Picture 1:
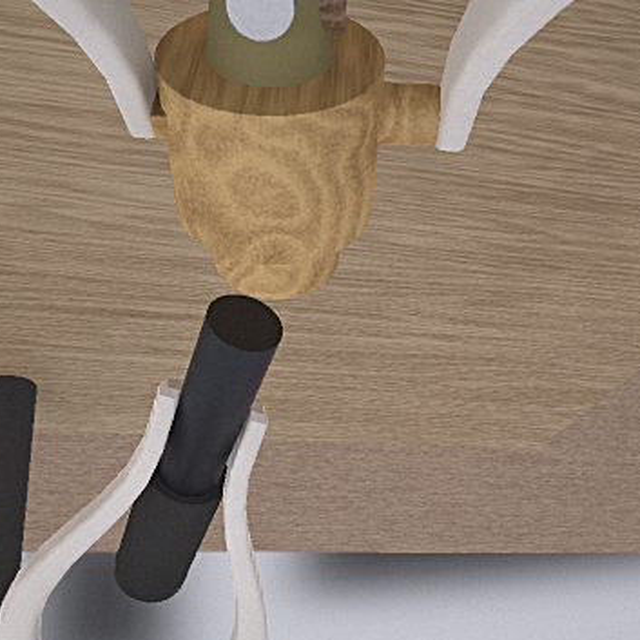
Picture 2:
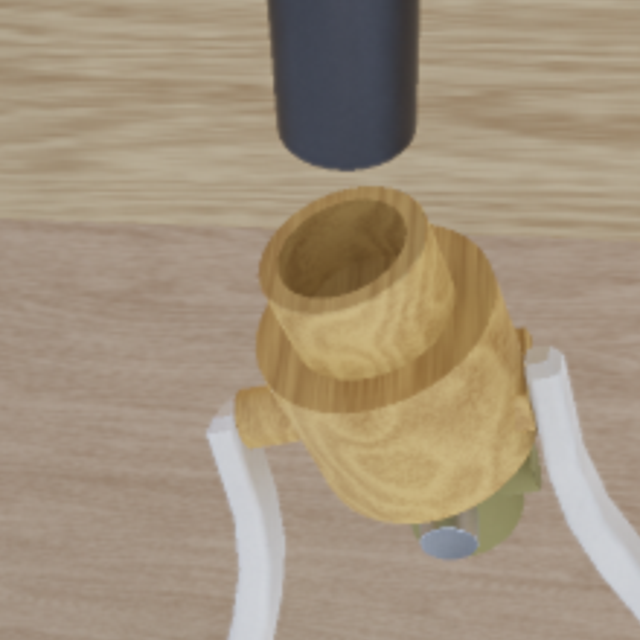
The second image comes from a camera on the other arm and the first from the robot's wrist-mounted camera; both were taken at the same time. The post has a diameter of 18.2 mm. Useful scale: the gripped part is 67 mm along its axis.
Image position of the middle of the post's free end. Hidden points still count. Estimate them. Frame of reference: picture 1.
[245, 322]
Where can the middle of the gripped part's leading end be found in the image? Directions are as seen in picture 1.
[277, 257]
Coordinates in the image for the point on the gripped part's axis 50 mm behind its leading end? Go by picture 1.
[269, 9]
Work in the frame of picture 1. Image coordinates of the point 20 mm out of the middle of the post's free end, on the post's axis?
[270, 256]
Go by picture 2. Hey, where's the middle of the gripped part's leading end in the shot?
[341, 247]
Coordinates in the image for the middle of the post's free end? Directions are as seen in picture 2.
[346, 123]
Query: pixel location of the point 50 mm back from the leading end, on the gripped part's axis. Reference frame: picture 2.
[440, 451]
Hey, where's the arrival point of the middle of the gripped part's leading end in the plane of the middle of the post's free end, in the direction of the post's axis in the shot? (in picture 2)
[337, 131]
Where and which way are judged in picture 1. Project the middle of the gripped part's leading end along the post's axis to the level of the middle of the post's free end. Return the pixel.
[249, 328]
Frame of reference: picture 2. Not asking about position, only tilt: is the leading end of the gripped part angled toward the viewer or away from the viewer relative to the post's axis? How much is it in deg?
Away, 3.5°
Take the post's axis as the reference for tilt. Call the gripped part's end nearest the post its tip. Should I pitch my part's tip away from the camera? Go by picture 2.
No.
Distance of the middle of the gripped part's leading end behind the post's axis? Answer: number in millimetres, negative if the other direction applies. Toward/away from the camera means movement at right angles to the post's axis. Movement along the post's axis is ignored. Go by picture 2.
-1.4
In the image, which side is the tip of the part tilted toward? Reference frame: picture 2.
Left
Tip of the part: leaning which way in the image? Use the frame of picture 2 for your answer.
Left
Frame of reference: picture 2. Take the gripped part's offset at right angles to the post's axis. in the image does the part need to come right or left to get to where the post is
right
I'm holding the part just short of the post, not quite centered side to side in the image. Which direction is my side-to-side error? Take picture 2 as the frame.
Leftward.
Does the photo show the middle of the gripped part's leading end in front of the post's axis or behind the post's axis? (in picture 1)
In front
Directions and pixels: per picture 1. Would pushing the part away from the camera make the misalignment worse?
No
